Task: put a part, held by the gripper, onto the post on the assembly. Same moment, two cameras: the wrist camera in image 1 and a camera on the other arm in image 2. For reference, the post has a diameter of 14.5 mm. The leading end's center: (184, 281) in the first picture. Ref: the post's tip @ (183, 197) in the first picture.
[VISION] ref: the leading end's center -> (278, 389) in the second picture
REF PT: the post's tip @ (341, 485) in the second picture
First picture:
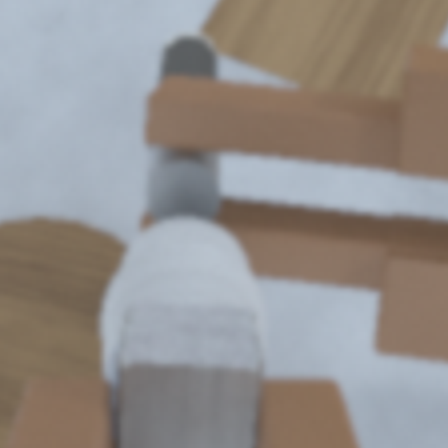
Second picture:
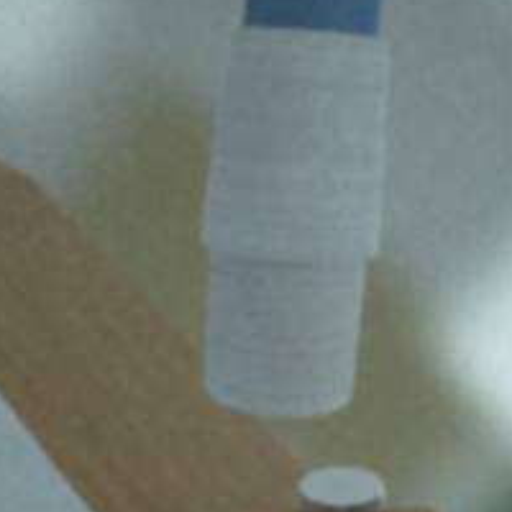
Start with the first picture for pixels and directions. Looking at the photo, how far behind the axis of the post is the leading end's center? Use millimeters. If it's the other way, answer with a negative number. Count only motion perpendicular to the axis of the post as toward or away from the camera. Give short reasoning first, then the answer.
The first picture: leading end at (184, 281), post at (183, 197)
The second picture: leading end at (278, 389), post at (341, 485)
Let g be the gap along the axis, d the offset away from the first picture's camera, and s the offset to the right in the first picture
s ≈ 0.9 mm
In the first picture it looks 15.2 mm out along the axis: 0.29 g + 0.96 d - 0.01 s = 15.2
In the second picture it looks 15.6 mm out along the axis: 0.89 g - 0.01 d - 0.46 s = 15.6
Solving: g = 18.1 mm, d = 10.4 mm
Final answer: 10.4
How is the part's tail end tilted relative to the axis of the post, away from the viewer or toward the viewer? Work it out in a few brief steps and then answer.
If it were straight, the part would be seen about 21° from end-on
It's seen about 15° from end-on
Its tail end leans 21 - 15 = 6° toward the viewer, so its leading end points away from the viewer
Final answer: Toward
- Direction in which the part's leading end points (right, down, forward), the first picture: [-0.02, -0.39, 0.92]
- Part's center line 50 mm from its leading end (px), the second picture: (305, 76)
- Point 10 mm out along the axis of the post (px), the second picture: (341, 432)
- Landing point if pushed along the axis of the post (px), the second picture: (281, 488)
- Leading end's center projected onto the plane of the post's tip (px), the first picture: (185, 248)
